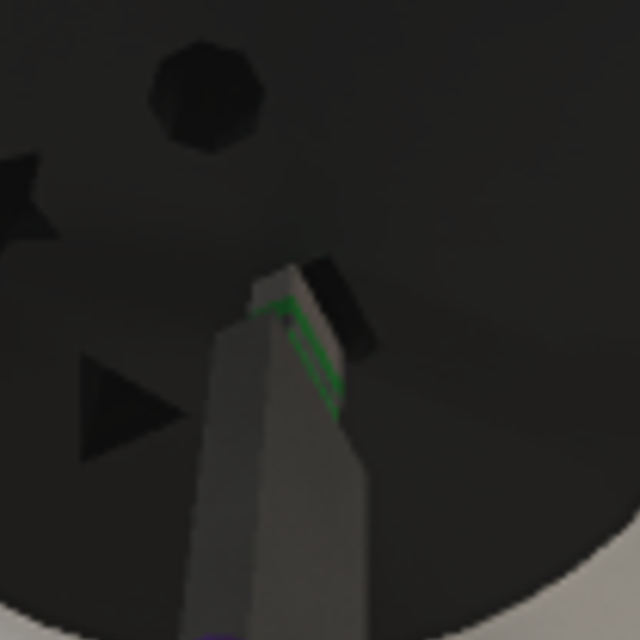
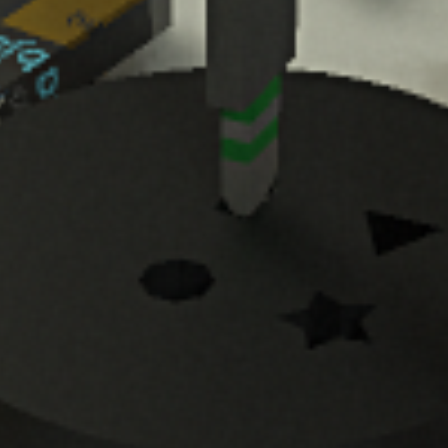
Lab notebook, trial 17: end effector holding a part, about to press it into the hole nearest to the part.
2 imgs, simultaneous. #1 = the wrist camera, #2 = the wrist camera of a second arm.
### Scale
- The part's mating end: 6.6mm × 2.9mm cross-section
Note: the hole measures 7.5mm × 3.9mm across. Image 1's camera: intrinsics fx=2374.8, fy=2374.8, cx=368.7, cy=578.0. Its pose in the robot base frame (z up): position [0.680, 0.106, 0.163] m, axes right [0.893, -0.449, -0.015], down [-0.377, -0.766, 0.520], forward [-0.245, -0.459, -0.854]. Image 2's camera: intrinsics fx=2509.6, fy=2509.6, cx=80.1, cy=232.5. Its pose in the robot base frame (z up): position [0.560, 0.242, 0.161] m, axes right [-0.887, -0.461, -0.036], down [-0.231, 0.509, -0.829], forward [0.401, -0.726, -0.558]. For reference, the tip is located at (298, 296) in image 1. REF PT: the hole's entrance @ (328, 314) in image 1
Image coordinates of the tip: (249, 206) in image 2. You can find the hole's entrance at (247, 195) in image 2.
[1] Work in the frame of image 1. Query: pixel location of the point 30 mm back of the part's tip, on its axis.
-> (284, 548)

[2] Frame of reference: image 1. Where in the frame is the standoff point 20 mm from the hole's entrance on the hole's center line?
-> (317, 463)

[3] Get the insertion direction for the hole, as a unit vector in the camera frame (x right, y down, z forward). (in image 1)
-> [0.01, -0.52, 0.85]

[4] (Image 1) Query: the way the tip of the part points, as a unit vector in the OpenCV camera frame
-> [0.00, -0.55, 0.84]

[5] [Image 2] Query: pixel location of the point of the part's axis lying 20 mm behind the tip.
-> (252, 26)

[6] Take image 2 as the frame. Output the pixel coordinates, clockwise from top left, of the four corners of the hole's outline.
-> (245, 172), (280, 180), (249, 218), (213, 209)

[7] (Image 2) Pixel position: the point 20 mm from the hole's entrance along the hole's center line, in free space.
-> (247, 19)

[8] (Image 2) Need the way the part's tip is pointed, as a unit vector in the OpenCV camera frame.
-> [0.02, 0.85, 0.53]

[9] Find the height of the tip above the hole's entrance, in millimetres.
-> 0 mm

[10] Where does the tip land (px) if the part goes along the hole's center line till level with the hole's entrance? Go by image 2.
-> (249, 207)

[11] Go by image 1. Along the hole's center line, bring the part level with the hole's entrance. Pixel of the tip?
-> (298, 295)

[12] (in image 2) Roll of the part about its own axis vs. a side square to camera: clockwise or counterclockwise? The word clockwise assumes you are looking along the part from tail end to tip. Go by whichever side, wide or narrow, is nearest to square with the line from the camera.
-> clockwise

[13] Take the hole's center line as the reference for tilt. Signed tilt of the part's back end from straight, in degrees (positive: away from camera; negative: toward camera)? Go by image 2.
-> +2°

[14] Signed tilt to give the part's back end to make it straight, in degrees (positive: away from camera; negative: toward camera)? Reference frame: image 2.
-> -2°

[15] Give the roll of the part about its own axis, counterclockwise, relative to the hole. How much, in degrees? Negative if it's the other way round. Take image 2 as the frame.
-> -1

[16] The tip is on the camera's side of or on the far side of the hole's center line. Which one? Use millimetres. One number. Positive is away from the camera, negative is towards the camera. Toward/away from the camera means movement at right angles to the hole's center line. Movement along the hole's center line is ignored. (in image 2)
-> -2

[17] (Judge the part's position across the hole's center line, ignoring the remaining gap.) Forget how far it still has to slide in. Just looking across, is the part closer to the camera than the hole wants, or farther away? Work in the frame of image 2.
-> closer

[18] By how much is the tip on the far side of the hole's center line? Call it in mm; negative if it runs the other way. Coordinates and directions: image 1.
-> -1
